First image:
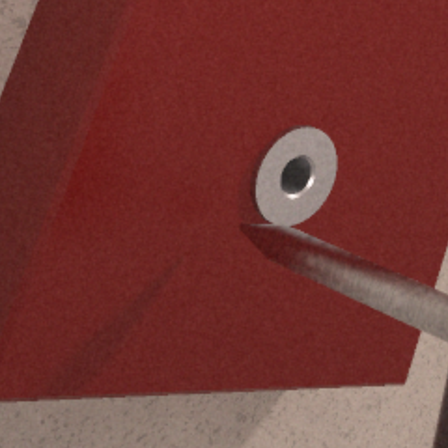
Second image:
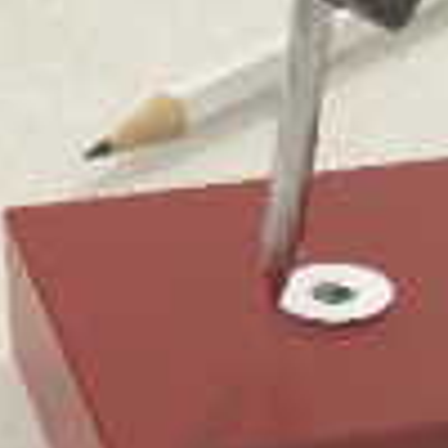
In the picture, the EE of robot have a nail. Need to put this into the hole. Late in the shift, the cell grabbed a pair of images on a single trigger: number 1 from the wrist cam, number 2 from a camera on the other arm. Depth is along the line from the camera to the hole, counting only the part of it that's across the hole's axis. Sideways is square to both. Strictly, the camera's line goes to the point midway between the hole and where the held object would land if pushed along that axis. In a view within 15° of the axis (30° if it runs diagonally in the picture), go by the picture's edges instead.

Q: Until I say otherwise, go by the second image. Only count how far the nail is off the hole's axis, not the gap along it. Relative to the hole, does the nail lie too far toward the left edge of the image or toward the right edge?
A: It lies too far toward the left edge.
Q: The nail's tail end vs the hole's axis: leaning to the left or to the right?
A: right
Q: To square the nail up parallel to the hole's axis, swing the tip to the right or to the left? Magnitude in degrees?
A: right, 7.1°
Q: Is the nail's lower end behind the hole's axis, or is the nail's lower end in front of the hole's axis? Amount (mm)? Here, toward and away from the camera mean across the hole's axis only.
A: in front, 9.7 mm
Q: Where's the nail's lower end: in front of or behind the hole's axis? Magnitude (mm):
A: in front, 9.7 mm
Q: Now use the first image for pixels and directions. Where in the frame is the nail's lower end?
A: (240, 226)
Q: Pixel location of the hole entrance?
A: (297, 176)
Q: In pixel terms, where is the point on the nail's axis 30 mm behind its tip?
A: (412, 302)
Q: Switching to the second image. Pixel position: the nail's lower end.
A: (274, 308)
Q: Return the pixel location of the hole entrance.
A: (333, 291)
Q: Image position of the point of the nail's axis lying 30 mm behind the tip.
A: (305, 71)
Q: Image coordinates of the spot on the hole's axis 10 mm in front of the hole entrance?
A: (333, 218)
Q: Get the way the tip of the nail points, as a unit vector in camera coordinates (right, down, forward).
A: [-0.15, 0.86, 0.50]
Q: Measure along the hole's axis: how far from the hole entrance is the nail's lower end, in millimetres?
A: 2.7 mm
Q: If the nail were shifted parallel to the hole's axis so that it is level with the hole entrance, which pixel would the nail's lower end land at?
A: (274, 329)
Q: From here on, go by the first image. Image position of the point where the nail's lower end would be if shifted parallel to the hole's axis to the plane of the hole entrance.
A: (228, 220)
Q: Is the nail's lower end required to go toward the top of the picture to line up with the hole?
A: yes
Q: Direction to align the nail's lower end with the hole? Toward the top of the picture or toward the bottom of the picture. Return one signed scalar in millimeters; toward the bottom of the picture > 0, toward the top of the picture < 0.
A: -9.3
